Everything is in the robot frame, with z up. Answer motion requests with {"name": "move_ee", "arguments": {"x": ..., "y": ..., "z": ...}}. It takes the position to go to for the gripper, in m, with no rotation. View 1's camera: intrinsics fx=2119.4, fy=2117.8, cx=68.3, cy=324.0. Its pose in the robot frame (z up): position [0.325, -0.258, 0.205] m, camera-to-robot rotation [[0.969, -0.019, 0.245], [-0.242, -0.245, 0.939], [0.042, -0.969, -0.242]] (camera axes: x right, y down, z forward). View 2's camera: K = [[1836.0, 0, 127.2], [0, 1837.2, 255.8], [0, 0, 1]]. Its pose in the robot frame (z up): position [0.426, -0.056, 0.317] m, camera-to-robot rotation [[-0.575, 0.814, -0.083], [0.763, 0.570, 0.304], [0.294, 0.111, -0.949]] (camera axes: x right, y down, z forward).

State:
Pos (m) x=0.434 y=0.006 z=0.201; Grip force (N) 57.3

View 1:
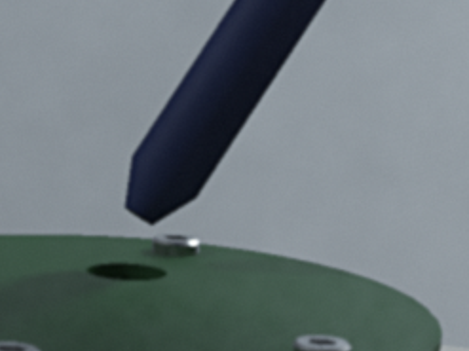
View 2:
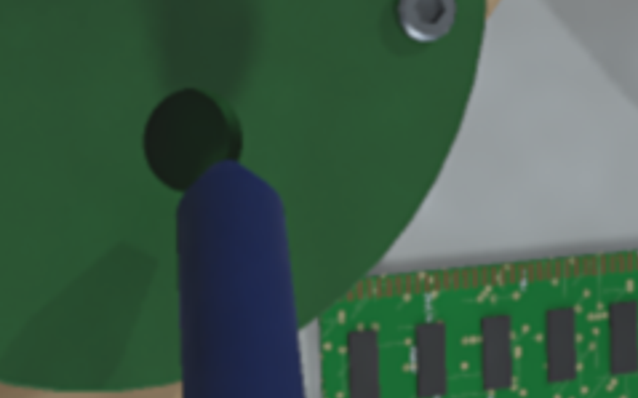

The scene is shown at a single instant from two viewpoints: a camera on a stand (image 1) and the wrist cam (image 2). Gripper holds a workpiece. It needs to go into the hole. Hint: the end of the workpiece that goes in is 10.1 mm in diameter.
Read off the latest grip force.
57.3 N

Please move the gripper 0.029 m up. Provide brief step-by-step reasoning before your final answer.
Now at x=0.434 y=0.006 z=0.201
Move by x=0.000 y=0.000 z=0.029
x: 0.434 + 0.000 = 0.434
y: 0.006 + 0.000 = 0.006
z: 0.201 + 0.029 = 0.230
Answer: {"name": "move_ee", "arguments": {"x": 0.434, "y": 0.006, "z": 0.230}}

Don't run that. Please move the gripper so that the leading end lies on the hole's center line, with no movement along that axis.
{"name": "move_ee", "arguments": {"x": 0.432, "y": 0.003, "z": 0.201}}
